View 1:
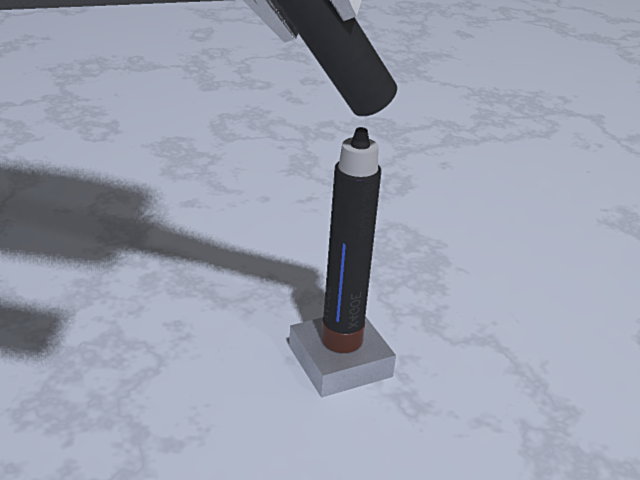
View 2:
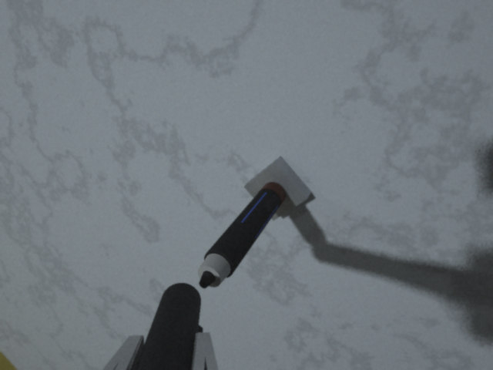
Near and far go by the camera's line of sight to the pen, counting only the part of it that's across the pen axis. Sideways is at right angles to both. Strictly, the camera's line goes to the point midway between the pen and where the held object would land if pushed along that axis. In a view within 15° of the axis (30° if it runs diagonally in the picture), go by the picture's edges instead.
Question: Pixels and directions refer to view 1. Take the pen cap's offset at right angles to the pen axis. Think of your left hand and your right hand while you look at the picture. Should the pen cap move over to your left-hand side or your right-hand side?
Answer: It should move over to the left-hand side.

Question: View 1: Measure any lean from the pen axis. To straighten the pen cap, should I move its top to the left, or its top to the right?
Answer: Top to the right

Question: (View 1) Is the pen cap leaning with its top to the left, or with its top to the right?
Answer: Top to the left

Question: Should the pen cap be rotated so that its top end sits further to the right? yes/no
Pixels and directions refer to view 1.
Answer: yes

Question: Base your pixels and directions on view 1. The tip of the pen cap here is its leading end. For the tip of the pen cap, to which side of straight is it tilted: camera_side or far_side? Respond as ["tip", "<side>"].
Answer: ["tip", "far_side"]

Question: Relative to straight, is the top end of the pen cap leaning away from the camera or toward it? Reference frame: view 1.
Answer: It leans 15 degrees toward the camera.

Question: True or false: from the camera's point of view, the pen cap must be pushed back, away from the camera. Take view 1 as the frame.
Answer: True

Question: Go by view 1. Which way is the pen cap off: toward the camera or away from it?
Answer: Toward the camera, 1 mm.

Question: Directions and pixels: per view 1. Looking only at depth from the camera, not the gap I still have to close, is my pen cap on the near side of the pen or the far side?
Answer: It's on the near side.
